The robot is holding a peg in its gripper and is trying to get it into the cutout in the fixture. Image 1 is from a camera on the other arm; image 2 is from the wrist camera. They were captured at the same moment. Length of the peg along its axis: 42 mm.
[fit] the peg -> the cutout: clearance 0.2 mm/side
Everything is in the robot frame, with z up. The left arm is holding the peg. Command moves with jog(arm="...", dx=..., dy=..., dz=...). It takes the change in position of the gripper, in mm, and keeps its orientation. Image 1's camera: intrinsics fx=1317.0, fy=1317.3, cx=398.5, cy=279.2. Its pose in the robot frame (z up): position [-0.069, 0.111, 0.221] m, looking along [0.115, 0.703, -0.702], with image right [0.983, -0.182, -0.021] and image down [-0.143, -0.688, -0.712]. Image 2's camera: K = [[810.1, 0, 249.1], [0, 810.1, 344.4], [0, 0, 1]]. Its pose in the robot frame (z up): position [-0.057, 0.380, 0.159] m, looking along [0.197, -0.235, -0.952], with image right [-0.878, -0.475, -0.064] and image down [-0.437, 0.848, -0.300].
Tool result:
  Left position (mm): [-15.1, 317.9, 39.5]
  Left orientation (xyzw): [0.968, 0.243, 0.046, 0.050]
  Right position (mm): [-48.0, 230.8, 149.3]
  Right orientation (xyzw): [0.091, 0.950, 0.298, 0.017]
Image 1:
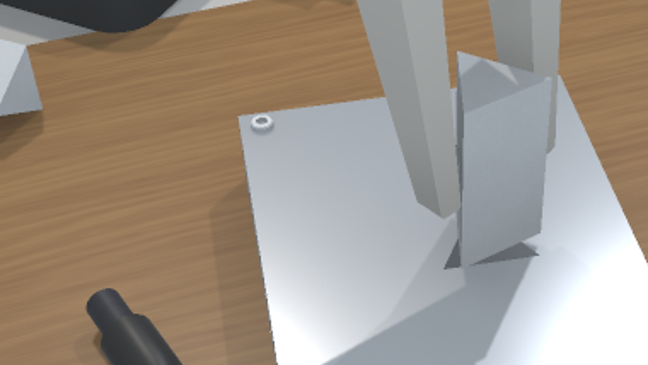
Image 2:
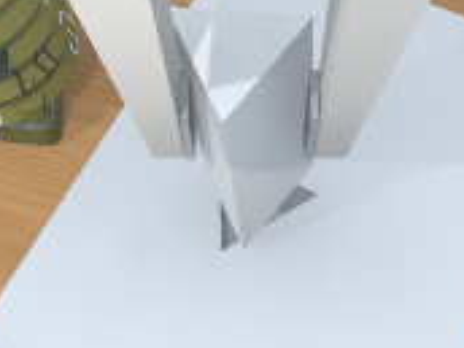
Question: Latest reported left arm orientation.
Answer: [0.968, 0.243, 0.046, 0.050]
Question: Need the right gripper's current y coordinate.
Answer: 230.8
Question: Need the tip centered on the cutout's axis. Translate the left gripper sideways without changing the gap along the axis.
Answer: jog(arm="left", dx=0.0, dy=0.0, dz=0.0)
